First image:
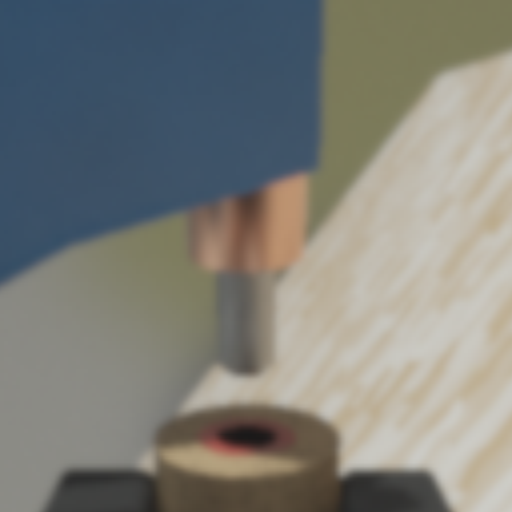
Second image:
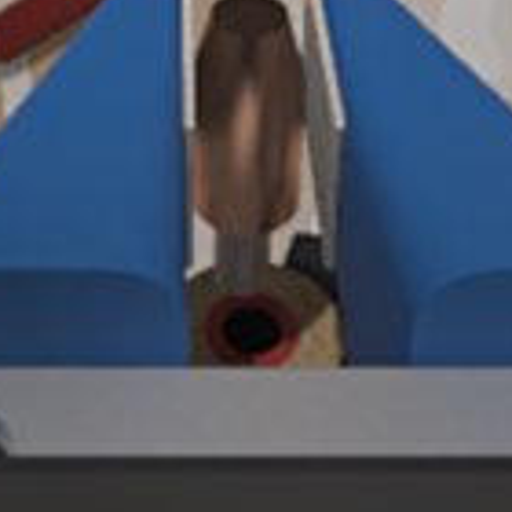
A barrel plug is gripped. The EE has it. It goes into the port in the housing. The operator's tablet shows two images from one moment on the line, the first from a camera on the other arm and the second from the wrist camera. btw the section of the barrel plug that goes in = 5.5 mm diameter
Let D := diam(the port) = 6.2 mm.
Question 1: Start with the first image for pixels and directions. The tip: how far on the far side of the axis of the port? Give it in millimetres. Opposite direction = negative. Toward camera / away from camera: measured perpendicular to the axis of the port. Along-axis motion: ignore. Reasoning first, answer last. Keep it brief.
The first image: tip at [246, 370], port at [246, 437]
The second image: tip at [241, 279], port at [251, 330]
Let g be the gap along the axis, d the offset away from the first image's camera, and s the offset to the right in the first image
s ≈ 0.0 mm
In the first image it looks 6.4 mm out along the axis: 0.92 g + 0.39 d = 6.4
In the second image it looks -1.2 mm across the axis (right is positive): -0.97 d + 0.26 s = -1.2
Solving: g = 6.4 mm, d = 1.2 mm
So: 1.2
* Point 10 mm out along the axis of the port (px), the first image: [246, 338]
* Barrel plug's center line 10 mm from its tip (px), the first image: [245, 266]
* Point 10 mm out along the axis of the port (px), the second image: [254, 255]
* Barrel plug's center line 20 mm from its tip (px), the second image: [246, 117]
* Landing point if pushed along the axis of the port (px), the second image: [240, 326]
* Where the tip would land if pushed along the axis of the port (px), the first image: [247, 432]
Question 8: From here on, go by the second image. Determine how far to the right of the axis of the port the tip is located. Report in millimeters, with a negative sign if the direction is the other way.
-1.2
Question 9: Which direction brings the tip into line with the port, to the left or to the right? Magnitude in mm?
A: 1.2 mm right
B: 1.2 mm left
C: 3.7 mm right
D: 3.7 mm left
A
